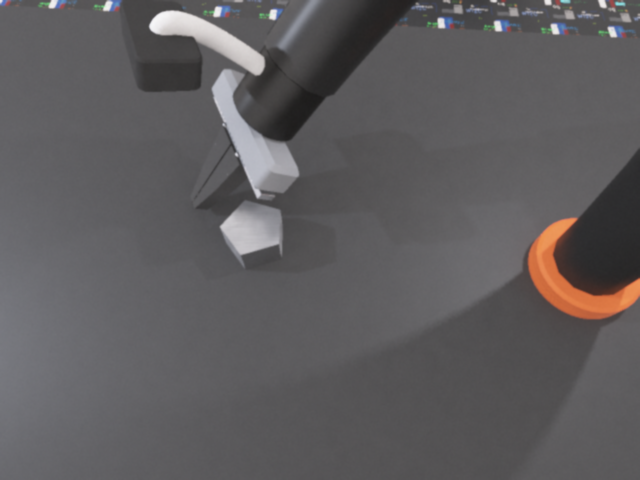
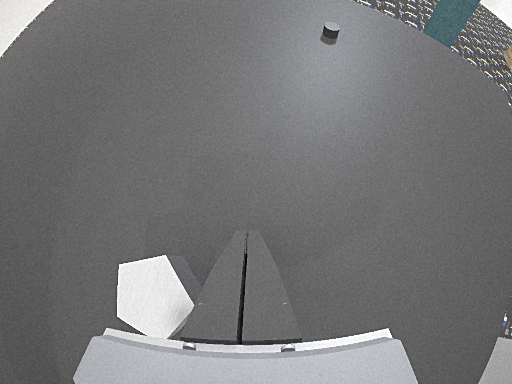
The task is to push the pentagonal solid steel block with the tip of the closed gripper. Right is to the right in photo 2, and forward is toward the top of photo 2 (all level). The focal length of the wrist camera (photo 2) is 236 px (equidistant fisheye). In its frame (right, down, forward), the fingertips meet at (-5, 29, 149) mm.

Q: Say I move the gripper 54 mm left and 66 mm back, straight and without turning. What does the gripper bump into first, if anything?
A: The pentagonal solid steel block

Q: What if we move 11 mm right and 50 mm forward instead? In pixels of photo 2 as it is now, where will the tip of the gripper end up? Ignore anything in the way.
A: (264, 165)
